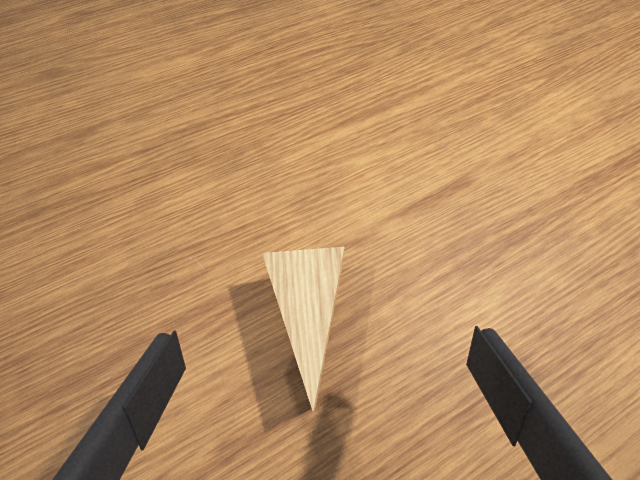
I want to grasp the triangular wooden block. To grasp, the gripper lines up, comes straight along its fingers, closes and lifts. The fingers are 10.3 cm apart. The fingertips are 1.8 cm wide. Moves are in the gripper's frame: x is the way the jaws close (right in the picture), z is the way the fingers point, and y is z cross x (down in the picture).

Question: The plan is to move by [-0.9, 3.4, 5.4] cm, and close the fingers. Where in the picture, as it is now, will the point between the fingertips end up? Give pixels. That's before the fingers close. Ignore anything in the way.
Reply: [309, 324]

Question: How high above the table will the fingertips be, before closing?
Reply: 1.3 cm

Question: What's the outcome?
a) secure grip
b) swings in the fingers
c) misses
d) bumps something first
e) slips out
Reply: a

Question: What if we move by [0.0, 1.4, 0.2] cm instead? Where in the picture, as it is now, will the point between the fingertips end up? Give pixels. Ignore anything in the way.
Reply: [325, 374]

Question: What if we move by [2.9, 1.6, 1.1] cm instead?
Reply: [397, 356]

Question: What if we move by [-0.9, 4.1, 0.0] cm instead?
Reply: [303, 425]

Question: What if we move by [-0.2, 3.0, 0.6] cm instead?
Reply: [321, 393]

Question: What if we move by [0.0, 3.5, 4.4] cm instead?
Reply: [324, 338]

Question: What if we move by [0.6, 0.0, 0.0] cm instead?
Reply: [341, 347]

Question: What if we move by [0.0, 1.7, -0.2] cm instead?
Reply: [325, 387]

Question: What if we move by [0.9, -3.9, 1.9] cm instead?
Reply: [346, 225]
